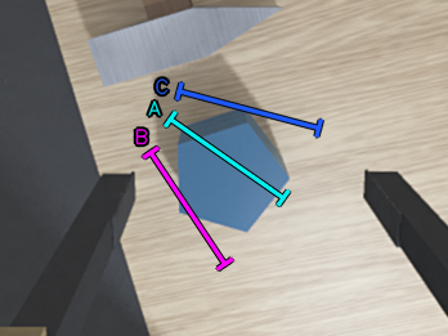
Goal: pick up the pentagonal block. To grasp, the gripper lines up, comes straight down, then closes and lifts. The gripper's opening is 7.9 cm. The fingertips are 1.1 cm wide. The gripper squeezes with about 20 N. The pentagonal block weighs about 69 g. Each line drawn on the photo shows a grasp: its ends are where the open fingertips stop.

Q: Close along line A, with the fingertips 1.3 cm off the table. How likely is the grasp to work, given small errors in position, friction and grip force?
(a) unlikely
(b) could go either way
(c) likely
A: c
